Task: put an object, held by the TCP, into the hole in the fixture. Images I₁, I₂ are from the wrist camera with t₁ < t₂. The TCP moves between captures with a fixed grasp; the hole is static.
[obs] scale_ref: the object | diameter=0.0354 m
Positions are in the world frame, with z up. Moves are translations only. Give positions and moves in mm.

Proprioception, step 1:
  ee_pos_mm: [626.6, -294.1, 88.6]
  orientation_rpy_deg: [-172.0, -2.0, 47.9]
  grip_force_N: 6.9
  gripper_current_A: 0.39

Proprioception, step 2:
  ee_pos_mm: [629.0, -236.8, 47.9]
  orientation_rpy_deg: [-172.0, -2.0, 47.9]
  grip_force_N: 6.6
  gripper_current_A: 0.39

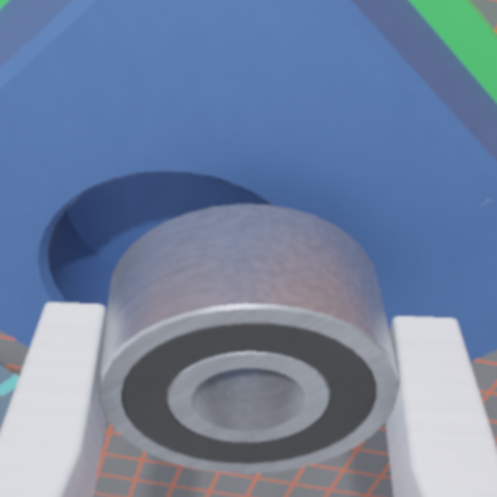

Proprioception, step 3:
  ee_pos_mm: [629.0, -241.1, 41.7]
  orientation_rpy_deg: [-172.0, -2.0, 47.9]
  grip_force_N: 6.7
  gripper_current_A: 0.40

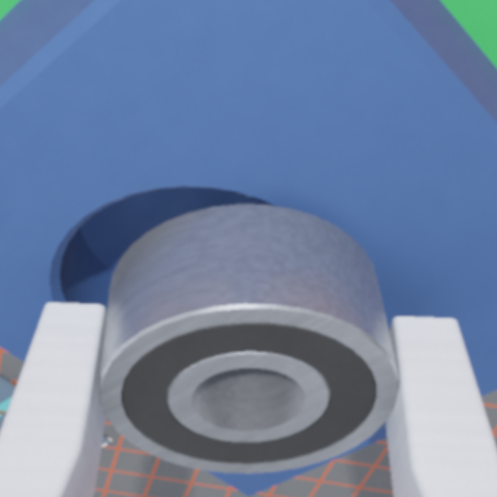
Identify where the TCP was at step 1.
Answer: [626.6, -294.1, 88.6]
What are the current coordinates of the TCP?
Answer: [629.0, -241.1, 41.7]
